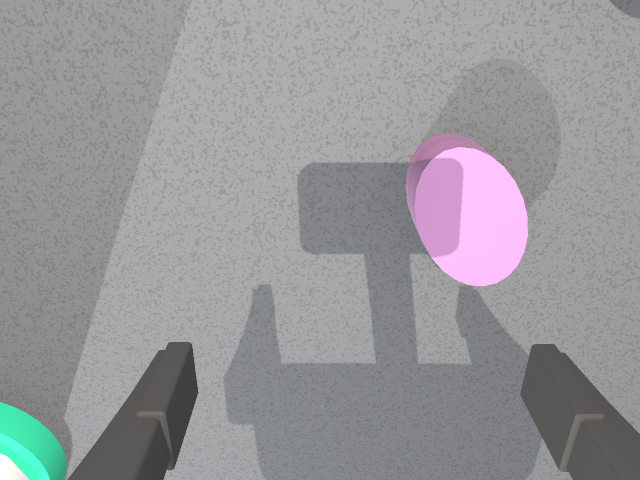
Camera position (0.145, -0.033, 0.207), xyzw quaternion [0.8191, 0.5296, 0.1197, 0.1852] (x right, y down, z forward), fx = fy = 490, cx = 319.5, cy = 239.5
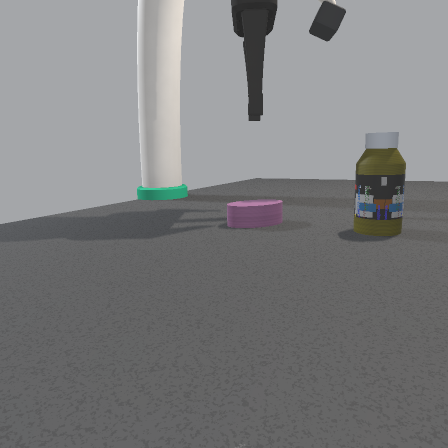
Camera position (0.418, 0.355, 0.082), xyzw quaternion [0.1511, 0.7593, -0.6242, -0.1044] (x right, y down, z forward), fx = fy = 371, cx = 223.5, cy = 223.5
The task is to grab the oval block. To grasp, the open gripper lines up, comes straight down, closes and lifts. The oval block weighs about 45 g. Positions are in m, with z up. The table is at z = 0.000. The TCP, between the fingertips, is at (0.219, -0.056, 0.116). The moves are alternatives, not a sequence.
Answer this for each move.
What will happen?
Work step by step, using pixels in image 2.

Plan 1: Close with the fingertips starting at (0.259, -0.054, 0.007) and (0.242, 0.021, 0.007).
Open fingertips: (226, 212) and (268, 221)
Their height above the table: 0.007 m
Way in: clear.
The fingers overlap it by 0.016 m from their tips.
Width at the pads: 0.043 m
Once gripped, the pads press on it head-on.
Weight: about 45 g
Center of mass: (255, 213), 0.006 m horizontally from the middle of where it's gripped
The pads can hold that.
Answer: It's held firmly, and lifts cleanly.

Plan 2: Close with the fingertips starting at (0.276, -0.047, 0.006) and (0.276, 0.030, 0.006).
Open fingertips: (215, 215) and (242, 227)
Their height above the table: 0.006 m
Way in: clear.
The fingers overlap it by 0.017 m from their tips.
They meet a corner or a slope.
That's too steep for friction to hold.
Answer: It slips out as the fingers close.
